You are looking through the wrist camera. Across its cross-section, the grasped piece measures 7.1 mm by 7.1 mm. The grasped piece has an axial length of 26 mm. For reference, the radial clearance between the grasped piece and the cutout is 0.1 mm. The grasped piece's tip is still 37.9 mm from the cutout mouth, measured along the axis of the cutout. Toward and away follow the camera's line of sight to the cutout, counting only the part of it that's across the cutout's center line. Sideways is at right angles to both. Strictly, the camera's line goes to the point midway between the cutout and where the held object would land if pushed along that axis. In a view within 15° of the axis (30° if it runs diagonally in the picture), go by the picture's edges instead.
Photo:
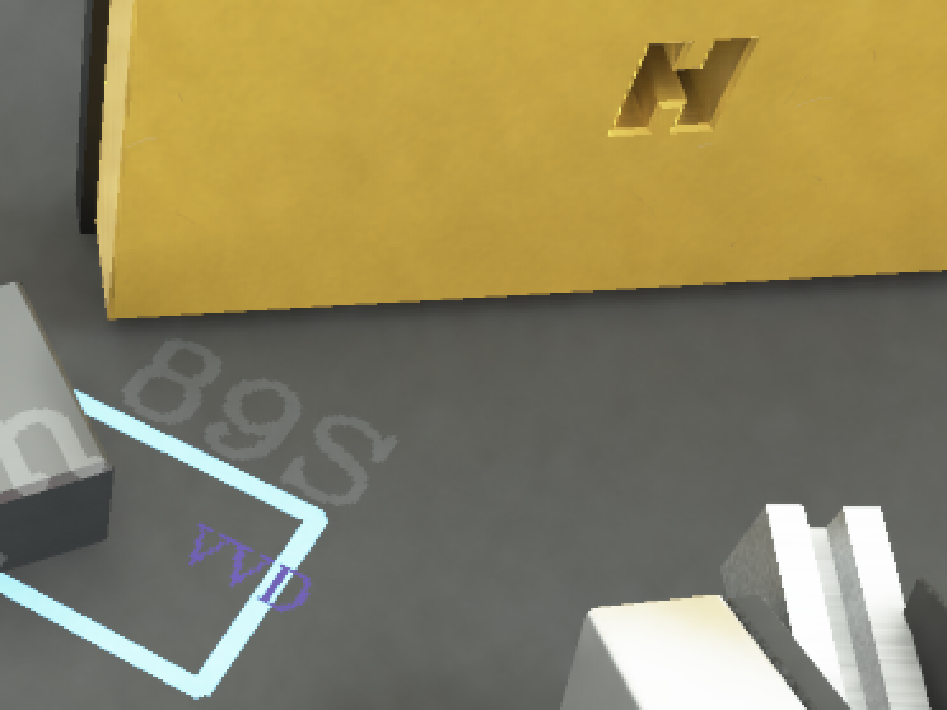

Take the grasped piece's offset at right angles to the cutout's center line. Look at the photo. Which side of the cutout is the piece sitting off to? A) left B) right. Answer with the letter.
A
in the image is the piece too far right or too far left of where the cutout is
too far left
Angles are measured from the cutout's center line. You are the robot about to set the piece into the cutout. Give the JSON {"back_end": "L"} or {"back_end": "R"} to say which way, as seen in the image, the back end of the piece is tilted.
{"back_end": "L"}
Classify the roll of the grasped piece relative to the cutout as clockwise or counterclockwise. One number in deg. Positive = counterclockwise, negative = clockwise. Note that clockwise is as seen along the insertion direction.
+1
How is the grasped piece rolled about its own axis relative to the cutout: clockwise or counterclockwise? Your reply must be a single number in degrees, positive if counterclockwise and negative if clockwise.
+1
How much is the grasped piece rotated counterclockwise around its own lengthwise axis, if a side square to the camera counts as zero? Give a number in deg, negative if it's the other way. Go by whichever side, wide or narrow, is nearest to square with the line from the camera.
-30
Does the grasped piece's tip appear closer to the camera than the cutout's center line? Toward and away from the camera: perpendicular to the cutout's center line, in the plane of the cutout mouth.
No
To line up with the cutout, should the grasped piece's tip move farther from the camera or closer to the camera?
Closer
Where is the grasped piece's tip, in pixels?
x=797, y=538
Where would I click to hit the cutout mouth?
x=681, y=88
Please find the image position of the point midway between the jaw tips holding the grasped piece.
x=802, y=665
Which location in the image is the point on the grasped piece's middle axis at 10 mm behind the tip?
x=825, y=668
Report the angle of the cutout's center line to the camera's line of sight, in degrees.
46°
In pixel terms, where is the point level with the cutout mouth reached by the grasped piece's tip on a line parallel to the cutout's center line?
x=653, y=141
